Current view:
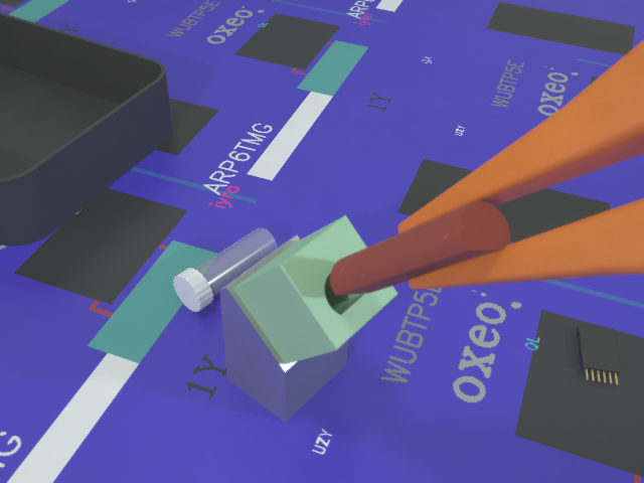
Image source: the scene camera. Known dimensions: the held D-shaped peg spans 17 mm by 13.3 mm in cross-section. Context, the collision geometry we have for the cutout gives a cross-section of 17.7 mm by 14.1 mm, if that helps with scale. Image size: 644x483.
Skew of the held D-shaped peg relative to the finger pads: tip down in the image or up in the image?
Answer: Up
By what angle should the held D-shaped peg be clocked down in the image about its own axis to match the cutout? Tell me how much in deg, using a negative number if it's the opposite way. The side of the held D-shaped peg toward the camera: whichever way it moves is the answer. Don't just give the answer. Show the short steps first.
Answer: Across its tip, its midline runs from (348, 261) to (354, 299)
Matched to the cutout, that would run from (340, 264) to (362, 296)
So it's rolled about 30° up in the image
Answer: 30
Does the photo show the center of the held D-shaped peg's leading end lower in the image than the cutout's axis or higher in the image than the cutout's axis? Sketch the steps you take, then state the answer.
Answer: Tip at (351, 280), cutout at (345, 292)
Gap along the axis ≈ 7.5 mm
Pushed straight in, it lands at (339, 285)
Its miss has a component of 8.5 px up in the image
Scale that way ≈ 2.81 px/mm
Offset = 8.5 / 2.81 = 3.0 mm
Answer: Higher
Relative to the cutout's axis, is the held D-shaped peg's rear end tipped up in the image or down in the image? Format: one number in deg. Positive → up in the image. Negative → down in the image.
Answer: -1
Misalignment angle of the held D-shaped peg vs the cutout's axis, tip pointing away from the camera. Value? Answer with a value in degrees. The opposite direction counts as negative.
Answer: 5
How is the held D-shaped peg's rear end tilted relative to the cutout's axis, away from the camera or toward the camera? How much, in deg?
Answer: Toward, 5°
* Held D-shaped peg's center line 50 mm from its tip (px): (437, 249)
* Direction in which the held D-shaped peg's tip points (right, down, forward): [-0.46, 0.23, 0.86]
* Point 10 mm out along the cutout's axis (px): (361, 285)
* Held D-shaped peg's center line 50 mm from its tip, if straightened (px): (446, 241)
